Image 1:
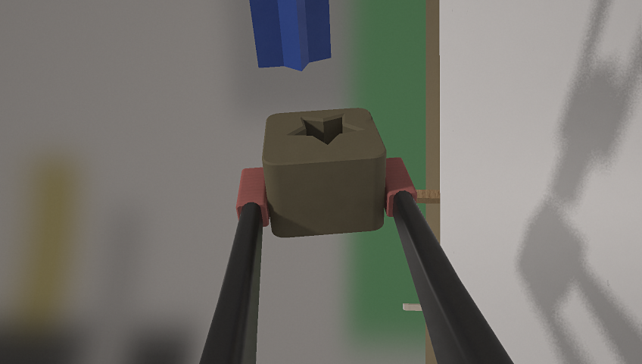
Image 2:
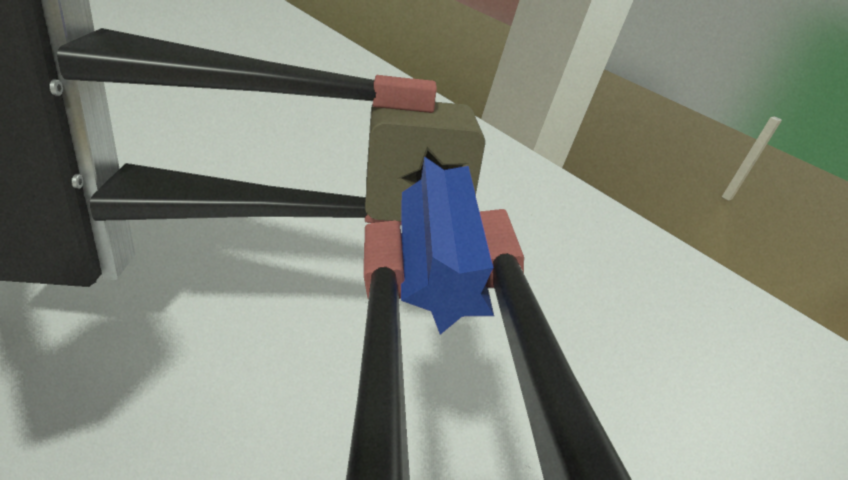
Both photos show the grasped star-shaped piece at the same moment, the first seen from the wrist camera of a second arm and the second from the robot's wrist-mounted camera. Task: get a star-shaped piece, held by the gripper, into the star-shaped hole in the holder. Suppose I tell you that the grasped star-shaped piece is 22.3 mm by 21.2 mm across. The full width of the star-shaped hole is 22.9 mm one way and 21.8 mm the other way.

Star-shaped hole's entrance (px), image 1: [324, 127]
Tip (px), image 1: [292, 59]
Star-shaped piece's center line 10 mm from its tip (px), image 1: [289, 25]
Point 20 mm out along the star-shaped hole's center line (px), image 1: [321, 68]
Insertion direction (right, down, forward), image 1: [0.05, 0.85, 0.53]
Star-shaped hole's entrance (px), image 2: [434, 181]
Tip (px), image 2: [439, 189]
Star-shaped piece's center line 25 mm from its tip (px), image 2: [444, 228]
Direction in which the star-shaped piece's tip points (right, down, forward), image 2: [-0.03, -0.52, 0.85]
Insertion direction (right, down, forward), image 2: [-0.08, -0.53, 0.84]
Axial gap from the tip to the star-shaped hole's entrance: 24 mm
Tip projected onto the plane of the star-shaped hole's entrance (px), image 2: [432, 158]
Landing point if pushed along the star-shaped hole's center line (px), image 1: [298, 131]
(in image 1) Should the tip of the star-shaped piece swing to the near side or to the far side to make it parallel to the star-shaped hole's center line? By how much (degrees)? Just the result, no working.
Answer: Near side, 2.6°
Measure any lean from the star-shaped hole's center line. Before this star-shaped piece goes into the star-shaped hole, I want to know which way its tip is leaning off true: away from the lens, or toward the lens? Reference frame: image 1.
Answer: Away from the lens
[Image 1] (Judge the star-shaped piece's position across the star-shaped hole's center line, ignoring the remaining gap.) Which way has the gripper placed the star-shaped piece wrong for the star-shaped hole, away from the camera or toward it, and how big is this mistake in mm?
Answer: Toward the camera, 2 mm.
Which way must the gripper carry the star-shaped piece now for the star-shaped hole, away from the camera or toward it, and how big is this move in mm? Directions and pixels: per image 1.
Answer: Away from the camera, 2 mm.
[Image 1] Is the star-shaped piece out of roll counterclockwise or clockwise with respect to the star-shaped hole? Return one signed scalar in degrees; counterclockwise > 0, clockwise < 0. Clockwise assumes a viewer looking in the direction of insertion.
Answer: 11.6
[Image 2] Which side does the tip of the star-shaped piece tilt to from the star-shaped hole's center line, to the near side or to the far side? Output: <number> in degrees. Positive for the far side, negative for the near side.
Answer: 1.2
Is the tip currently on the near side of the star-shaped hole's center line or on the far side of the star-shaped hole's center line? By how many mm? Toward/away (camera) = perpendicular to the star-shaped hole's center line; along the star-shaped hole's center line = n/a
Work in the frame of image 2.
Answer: Near side, 9 mm
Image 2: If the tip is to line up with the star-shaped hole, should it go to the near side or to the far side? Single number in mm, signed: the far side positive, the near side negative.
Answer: 9
